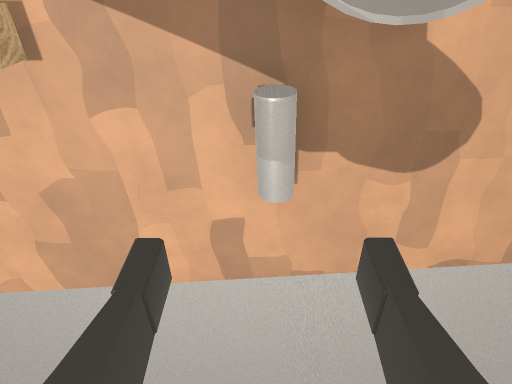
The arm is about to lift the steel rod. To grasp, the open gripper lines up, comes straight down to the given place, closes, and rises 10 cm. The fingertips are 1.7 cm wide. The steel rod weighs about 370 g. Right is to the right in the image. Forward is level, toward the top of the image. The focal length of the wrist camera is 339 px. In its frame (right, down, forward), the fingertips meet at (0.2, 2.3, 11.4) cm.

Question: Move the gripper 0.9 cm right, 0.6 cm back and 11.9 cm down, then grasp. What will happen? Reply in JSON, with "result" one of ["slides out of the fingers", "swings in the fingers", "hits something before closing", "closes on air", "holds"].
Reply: {"result": "closes on air"}

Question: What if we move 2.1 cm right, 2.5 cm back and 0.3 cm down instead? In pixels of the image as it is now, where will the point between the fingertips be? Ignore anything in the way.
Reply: (317, 301)

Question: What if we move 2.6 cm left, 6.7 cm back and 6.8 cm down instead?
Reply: (219, 256)
